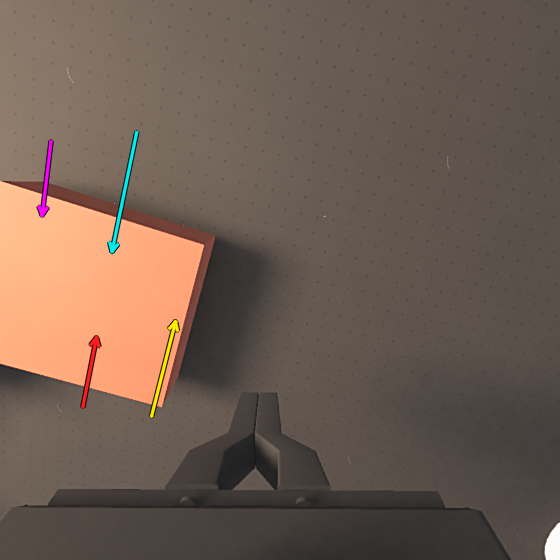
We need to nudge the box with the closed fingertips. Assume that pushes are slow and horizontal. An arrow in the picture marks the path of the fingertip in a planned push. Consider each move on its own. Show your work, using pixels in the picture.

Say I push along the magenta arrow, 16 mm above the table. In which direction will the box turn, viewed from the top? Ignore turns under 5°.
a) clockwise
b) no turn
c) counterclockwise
Center of mass: (103, 295)
Path: (51, 141) to (42, 215)
Looking along the push, its line passes 41 mm right of the center of mass.
Pushing on the right turns it counterclockwise.
Answer: c

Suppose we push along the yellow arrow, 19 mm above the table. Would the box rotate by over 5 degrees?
Center of mass: (103, 295)
Path: (151, 416) to (175, 321)
Looking along the push, its line passes 45 mm right of the center of mass.
Pushing on the right turns it counterclockwise.
Answer: Yes
